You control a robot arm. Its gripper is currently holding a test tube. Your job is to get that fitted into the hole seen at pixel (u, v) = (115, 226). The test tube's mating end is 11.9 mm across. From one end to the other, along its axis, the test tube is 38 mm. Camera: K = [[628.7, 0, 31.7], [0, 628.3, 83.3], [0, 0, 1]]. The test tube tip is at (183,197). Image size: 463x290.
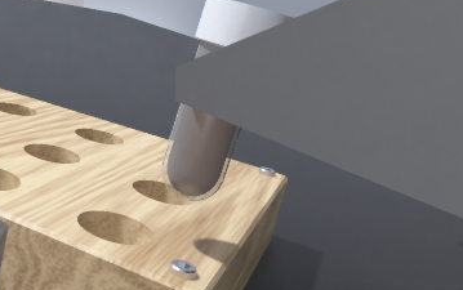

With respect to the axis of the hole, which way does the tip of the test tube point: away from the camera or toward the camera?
Toward

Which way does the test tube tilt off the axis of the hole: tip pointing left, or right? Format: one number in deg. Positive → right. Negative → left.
-4

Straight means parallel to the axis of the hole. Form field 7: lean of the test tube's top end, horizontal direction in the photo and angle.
Right, 4°

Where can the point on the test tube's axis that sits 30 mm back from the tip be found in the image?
(232,48)

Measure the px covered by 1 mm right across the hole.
5.2

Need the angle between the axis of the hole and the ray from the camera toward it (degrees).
68 deg

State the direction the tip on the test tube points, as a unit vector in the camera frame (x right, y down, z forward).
[-0.26, 0.95, 0.17]

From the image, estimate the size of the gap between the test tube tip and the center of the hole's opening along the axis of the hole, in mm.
8 mm

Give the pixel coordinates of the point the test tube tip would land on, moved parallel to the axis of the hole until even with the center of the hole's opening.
(173,238)

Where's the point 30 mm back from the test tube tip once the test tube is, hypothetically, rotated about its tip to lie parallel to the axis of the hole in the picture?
(221,46)

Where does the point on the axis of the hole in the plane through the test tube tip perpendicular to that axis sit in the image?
(124,186)

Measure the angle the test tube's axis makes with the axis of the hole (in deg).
4 deg
